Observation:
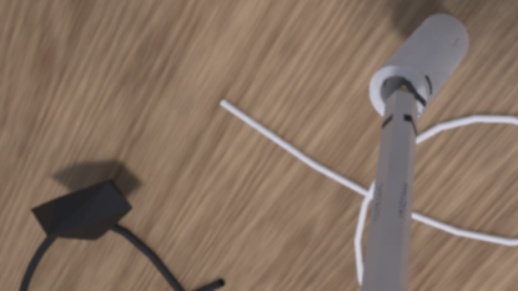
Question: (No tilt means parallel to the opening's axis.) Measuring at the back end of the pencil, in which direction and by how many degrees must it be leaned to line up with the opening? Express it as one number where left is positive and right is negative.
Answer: +16°

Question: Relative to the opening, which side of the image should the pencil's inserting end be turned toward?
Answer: Right

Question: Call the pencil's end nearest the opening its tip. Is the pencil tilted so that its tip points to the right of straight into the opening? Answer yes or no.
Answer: no

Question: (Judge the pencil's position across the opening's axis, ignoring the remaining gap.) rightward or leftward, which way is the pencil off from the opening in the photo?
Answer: rightward

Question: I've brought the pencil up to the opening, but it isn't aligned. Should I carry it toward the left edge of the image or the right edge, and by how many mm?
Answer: The left edge, 2.8 mm

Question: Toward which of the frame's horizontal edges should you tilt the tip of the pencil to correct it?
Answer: Toward the bottom edge

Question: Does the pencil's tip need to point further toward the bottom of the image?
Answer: Yes

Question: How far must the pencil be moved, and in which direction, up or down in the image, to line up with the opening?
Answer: 3.8 mm down

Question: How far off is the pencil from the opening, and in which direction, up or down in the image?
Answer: 3.8 mm up

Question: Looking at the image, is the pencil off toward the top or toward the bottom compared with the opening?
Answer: It's off toward the top of the image.
